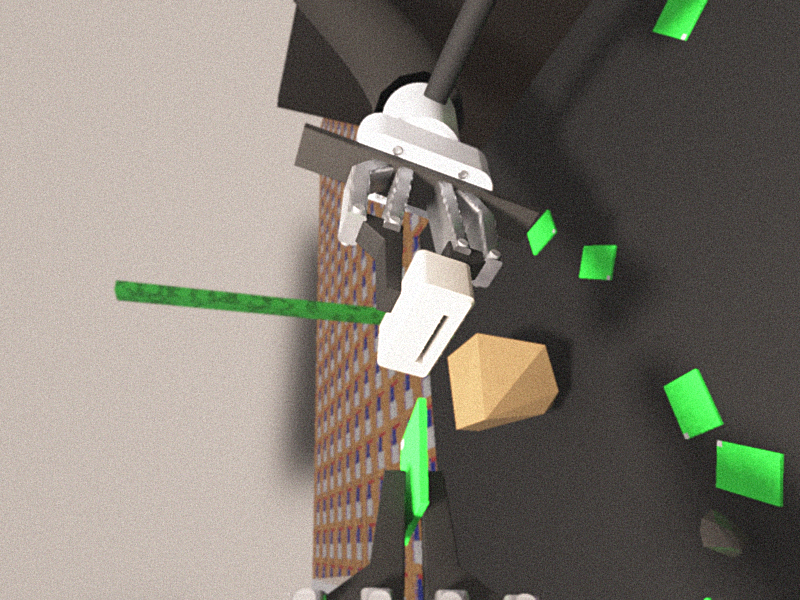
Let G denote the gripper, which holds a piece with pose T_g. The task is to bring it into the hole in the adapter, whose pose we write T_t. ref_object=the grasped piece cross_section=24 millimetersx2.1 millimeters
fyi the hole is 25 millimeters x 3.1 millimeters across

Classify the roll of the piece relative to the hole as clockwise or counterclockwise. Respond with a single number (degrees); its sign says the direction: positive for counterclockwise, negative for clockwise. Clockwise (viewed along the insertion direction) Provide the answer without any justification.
8.9
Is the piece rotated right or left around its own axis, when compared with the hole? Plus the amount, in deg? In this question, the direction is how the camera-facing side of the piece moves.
left, 8.9 degrees
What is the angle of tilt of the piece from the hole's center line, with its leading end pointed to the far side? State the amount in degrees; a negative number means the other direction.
0.0
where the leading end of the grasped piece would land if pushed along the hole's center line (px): [413, 349]
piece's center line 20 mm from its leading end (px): [413, 482]
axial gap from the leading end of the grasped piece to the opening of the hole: 29.9 mm
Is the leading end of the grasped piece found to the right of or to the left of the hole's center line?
left
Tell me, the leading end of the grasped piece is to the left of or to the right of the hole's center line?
left
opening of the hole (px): [433, 341]
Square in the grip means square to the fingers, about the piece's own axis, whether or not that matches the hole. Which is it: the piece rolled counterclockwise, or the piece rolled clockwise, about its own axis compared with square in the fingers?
clockwise
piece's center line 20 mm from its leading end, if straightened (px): [413, 482]
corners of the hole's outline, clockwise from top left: [443, 315], [452, 317], [423, 364], [415, 362]
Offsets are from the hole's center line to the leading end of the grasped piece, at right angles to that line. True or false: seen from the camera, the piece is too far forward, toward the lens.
False
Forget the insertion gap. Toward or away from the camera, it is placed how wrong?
Too far away from the camera
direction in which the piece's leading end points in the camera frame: [0.02, -0.66, 0.75]
